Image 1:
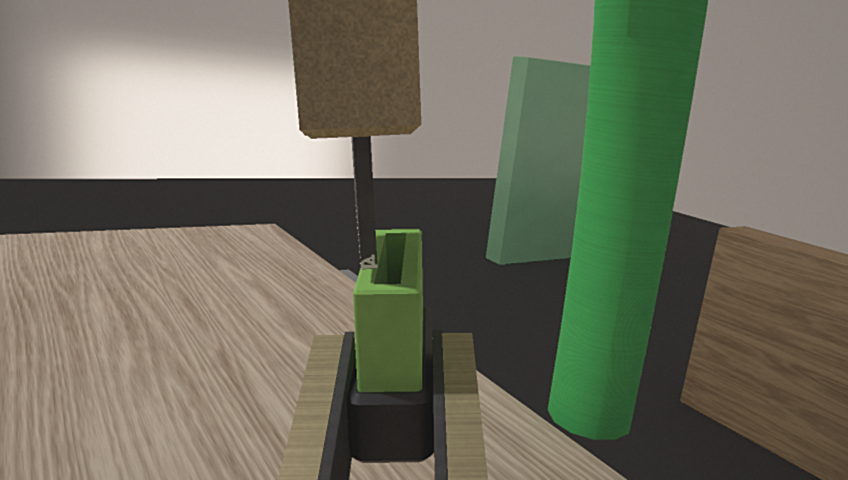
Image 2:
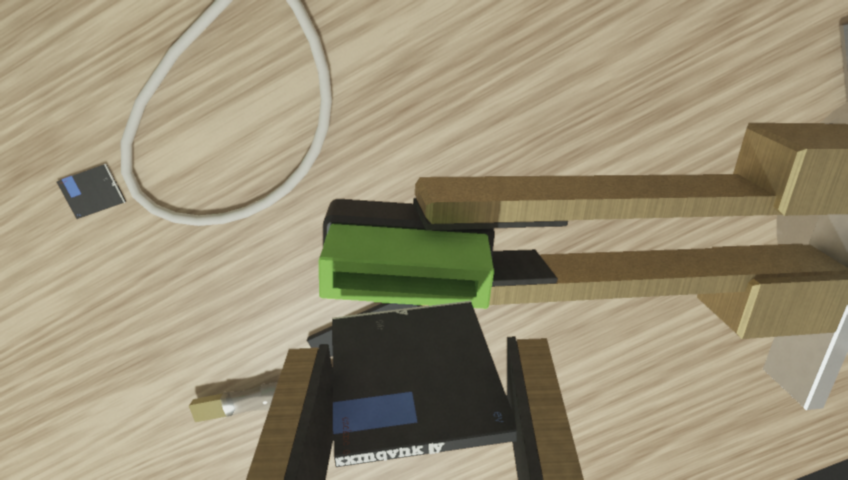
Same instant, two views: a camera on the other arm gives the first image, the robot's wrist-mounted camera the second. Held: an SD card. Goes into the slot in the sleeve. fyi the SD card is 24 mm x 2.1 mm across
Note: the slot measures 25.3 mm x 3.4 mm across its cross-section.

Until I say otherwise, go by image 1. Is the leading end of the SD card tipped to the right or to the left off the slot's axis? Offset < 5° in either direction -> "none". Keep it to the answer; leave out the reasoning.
none

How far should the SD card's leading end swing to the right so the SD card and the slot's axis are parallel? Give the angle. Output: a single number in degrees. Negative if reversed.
-1

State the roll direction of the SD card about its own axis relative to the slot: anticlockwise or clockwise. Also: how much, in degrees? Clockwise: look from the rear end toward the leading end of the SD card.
anticlockwise, 7°

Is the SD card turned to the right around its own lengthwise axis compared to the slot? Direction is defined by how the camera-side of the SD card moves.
yes

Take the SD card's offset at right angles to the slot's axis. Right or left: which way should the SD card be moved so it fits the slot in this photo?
right

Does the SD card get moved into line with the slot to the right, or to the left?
right

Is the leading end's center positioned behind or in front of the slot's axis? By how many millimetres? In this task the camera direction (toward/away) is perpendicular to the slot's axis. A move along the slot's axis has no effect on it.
behind, 0.4 mm

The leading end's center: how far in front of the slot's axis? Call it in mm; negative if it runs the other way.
-0.4

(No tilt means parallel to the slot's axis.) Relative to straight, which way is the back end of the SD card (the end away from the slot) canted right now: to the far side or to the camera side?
Camera side

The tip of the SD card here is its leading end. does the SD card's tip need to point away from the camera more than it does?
no
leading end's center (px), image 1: (365, 233)
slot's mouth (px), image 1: (392, 255)
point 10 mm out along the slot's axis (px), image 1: (390, 187)
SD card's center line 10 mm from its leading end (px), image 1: (361, 166)
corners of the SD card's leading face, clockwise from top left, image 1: (355, 204), (368, 203), (377, 269), (361, 270)
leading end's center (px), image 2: (402, 313)
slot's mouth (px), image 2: (405, 284)
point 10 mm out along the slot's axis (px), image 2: (402, 315)
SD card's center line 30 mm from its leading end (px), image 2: (426, 438)
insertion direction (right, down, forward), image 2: [0.01, -0.44, 0.90]
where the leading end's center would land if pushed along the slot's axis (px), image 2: (403, 303)
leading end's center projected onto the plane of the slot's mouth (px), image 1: (366, 255)

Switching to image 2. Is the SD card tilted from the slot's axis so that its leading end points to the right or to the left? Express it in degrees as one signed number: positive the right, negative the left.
-8

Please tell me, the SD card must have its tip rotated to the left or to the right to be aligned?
To the right.
